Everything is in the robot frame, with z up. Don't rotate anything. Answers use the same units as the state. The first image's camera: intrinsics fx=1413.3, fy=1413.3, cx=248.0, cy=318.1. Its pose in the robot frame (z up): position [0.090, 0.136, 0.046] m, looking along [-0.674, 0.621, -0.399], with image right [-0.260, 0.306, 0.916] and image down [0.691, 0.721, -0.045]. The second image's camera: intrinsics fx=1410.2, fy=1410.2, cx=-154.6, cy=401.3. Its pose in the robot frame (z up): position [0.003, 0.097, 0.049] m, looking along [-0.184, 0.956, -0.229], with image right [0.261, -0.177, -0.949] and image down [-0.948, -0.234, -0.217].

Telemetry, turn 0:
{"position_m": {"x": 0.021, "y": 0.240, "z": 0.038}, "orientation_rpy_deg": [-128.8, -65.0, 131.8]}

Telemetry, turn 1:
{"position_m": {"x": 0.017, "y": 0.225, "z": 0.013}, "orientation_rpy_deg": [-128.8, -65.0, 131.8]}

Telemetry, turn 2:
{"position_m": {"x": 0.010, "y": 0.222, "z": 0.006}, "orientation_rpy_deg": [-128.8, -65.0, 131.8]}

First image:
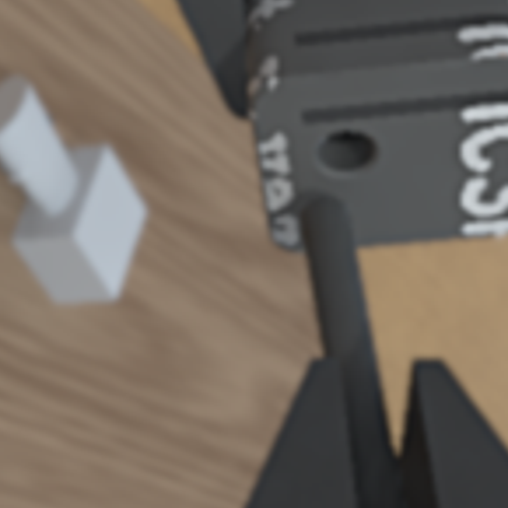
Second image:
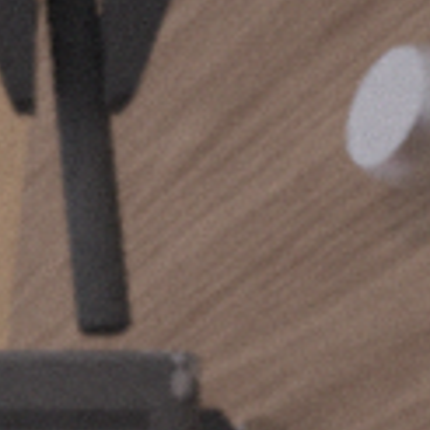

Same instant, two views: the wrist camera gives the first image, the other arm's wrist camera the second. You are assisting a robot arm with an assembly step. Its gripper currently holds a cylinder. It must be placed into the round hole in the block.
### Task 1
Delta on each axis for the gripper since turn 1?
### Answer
{"x": -0.007, "y": -0.003, "z": -0.007}
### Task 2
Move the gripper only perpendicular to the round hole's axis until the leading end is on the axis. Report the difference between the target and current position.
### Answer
{"x": 0.000, "y": -0.005, "z": 0.004}
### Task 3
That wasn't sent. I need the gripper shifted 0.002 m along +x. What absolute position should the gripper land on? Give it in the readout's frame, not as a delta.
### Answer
{"x": 0.012, "y": 0.222, "z": 0.006}
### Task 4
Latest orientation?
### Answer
[-128.8, -65.0, 131.8]
